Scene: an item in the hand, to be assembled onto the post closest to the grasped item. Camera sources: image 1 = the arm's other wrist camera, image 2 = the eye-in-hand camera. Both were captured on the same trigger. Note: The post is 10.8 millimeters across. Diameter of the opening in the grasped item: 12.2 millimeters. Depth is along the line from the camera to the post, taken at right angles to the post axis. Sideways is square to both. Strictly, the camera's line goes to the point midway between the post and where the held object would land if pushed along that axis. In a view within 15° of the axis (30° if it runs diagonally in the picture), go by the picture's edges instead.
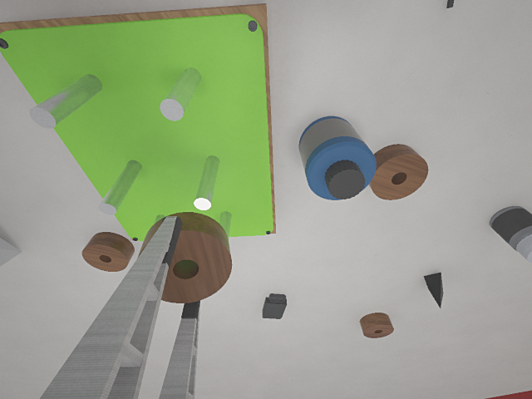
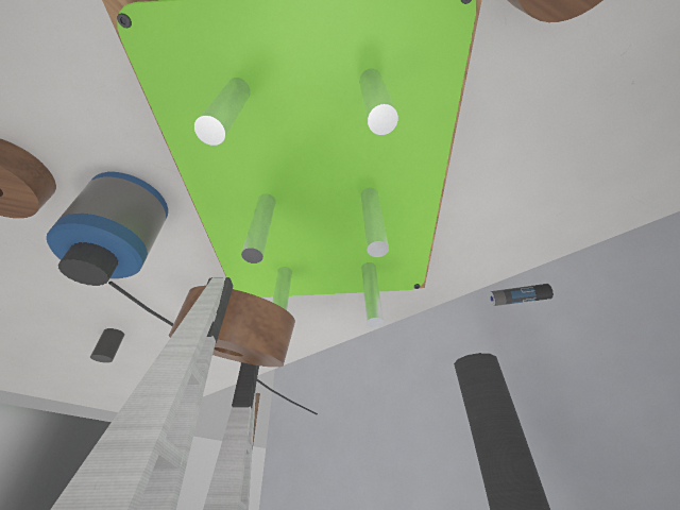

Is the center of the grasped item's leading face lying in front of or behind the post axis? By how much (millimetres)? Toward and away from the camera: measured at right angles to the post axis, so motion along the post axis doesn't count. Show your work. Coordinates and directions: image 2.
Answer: Image 2: leading end at [243, 308], post at [252, 255]
Image 1: leading end at [187, 247], post at [202, 204]
Let g be the gap along the axis, d the offset away from image 2's camera, and s the offset to the right in image 2
s ≈ 2.2 mm
In image 2 it looks 22.6 mm out along the axis: 0.71 g + 0.7 d - 0.01 s = 22.6
In image 1 it looks 25.2 mm out along the axis: 0.72 g - 0.7 d - 0.02 s = 25.2
Solving: g = 33.5 mm, d = -1.6 mm
=> 1.6 mm in front
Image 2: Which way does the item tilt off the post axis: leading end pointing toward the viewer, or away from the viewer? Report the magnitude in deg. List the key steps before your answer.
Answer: Leading end at [243, 308]
10 mm back along its center line: [235, 331]
If it were straight, that would be at [238, 329]
The difference has a component of 4.7 px away from the viewer
At about 1.36 px/mm, that's 4.7 / 1.36 = 3.5 mm
Its back end leans asin(3.5 / 10) = 20° that way, so its leading end points toward the viewer
=> 20° toward
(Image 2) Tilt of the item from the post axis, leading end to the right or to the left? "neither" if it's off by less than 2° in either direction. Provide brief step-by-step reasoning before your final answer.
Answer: Leading end at [243, 308]
10 mm back along its center line: [235, 331]
If it were straight, that would be at [238, 329]
The difference has a component of 2.4 px to the left
At about 2.55 px/mm, that's 2.4 / 2.55 = 0.9 mm
Its back end leans asin(0.9 / 10) = 5° that way, so its leading end points to the right
=> Right
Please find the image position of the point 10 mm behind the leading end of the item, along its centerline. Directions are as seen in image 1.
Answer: [186, 258]
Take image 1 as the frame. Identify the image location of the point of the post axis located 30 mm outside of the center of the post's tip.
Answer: [193, 241]
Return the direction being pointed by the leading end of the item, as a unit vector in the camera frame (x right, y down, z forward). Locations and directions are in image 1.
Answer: [-0.23, -0.43, 0.88]
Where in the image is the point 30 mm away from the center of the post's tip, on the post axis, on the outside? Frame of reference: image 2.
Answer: [239, 303]
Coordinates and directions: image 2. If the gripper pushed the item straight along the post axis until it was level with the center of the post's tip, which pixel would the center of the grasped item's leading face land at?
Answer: [257, 254]
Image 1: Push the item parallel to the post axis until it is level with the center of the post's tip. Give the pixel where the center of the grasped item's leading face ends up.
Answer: [198, 205]
